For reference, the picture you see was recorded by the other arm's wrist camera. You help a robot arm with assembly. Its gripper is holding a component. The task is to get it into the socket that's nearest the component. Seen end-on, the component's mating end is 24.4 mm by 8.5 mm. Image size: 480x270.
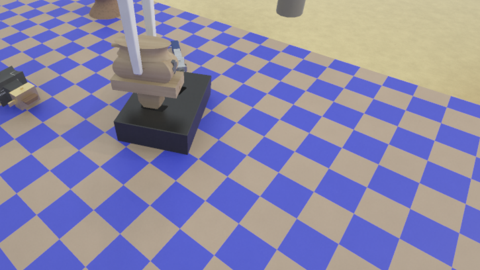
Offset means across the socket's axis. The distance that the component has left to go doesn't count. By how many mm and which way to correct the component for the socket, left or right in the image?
2 mm right
